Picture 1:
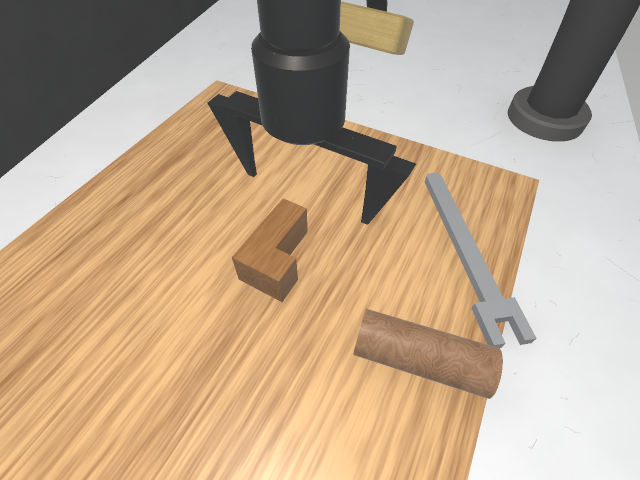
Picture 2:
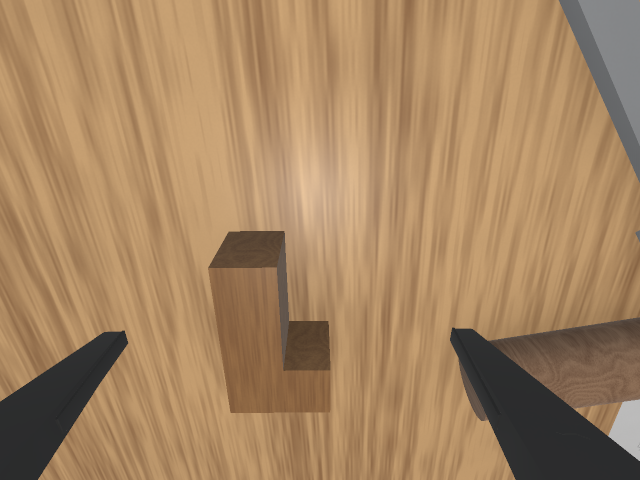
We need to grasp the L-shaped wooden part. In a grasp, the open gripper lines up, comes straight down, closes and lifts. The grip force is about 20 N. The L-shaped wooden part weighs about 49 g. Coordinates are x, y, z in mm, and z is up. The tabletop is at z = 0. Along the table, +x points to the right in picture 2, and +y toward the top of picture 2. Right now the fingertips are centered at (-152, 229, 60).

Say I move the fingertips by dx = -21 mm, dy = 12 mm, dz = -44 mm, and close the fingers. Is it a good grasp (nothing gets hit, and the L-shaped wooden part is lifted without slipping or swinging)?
No.

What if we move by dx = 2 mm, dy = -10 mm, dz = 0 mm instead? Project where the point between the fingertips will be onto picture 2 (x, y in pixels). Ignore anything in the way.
(296, 360)

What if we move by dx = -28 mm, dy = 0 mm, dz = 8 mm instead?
(188, 354)

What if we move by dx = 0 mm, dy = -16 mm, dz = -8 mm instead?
(292, 355)

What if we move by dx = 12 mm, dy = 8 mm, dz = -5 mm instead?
(325, 304)

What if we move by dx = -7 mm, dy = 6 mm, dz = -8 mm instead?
(267, 303)

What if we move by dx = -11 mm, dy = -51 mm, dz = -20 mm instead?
(270, 400)

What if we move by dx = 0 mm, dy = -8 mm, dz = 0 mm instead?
(289, 354)

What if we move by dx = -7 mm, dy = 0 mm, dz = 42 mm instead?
(238, 467)
